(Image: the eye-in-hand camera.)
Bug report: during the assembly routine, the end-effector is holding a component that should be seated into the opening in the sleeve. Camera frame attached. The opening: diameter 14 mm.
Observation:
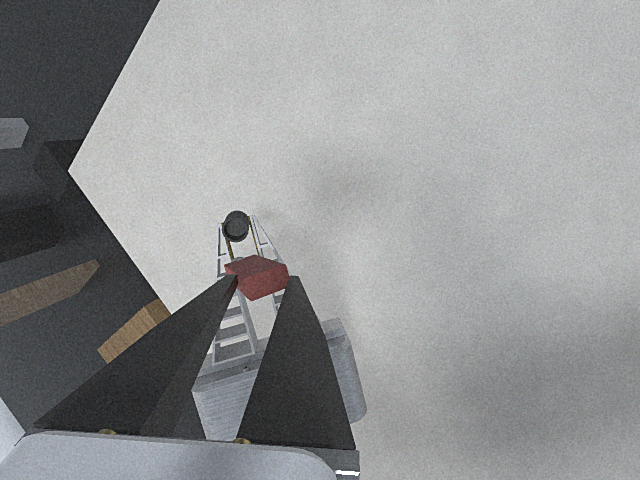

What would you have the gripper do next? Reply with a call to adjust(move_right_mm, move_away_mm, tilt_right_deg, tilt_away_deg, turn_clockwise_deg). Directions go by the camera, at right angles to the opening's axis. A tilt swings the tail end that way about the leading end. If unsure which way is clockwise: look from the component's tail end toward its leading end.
adjust(-7.8, -22.7, -10, 16, 0)
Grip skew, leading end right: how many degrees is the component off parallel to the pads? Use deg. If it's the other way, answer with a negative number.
-28
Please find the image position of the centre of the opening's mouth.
(235, 229)
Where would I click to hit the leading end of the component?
(239, 265)
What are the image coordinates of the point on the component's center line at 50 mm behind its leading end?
(256, 275)
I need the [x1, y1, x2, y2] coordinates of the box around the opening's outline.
[224, 219, 246, 240]
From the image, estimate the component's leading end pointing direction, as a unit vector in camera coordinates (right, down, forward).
[-0.39, -0.02, 0.92]
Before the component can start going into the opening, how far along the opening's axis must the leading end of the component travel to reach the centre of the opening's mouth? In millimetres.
Hard to tell from nearly end-on: roughly 0 to 13 mm. A look from the side would help.
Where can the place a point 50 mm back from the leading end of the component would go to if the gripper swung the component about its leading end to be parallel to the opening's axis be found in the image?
(233, 298)
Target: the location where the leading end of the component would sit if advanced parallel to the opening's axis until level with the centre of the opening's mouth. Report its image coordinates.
(239, 264)
